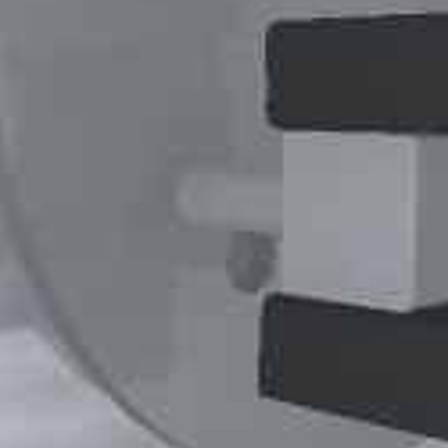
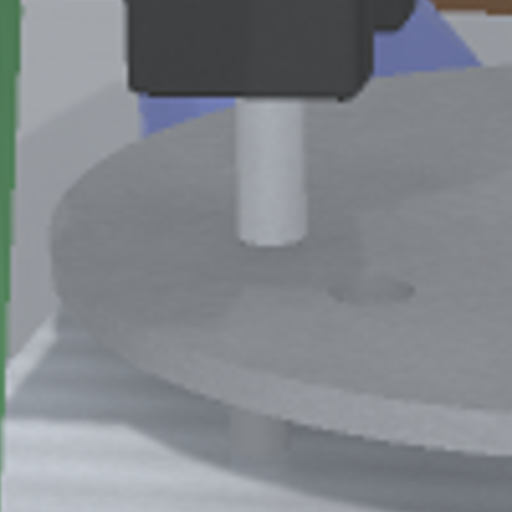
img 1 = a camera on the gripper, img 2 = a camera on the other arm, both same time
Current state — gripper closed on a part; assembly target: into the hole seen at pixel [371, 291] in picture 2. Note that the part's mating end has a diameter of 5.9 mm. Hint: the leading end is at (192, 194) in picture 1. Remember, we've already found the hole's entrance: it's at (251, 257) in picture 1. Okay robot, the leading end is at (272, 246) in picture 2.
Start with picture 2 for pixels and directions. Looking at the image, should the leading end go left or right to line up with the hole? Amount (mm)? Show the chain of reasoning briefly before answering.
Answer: Leading end at (272, 246), hole at (371, 291)
Gap along the axis ≈ 1.3 mm
Pushed straight in, it lands at (273, 260)
Its miss has a component of 97.4 px left
Scale that way ≈ 11.62 px/mm
Offset = 97.4 / 11.62 = 8.4 mm
Answer: 8.4 mm right
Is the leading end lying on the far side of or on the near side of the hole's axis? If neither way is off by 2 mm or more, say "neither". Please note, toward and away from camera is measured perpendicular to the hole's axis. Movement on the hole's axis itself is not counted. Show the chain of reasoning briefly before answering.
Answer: Picture 2: leading end at (272, 246), hole at (371, 291)
Picture 1: leading end at (192, 194), hole at (251, 257)
Let g be the gap along the axis, d the offset away from picture 2's camera, and s the offset to the right in picture 2
s ≈ -8.4 mm
In picture 2 it looks 4.0 mm out along the axis: 0.95 g + 0.32 d + 0.01 s = 4.0
In picture 1 it looks -5.3 mm across the axis (down is positive): -0.94 d - 0.35 s = -5.3
Solving: g = 1.3 mm, d = 8.8 mm
Answer: Far side
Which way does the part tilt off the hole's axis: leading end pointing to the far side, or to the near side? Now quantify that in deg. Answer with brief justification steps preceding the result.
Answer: Leading end at (272, 246)
10 mm back along its center line: (270, 136)
If it were straight, that would be at (270, 136)
The difference has a component of 0.0 px to the near side
At about 3.16 px/mm, that's 0.0 / 3.16 = 0.0 mm
Its rear end leans asin(0.0 / 10) = 0° that way
Answer: 0°
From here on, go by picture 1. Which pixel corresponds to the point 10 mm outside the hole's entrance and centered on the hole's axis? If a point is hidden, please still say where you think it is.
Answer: (323, 267)
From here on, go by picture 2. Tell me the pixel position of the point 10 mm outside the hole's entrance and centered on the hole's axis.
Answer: (370, 177)
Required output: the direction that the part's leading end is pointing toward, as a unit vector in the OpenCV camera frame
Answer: [0.04, 0.93, 0.36]
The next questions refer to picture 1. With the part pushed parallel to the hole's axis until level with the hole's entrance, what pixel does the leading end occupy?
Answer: (183, 193)
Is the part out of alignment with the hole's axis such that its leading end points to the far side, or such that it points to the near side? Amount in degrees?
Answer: 0°
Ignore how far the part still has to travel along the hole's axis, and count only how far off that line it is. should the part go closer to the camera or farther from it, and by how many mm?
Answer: farther from the camera, 10.8 mm
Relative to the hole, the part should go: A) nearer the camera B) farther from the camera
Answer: B
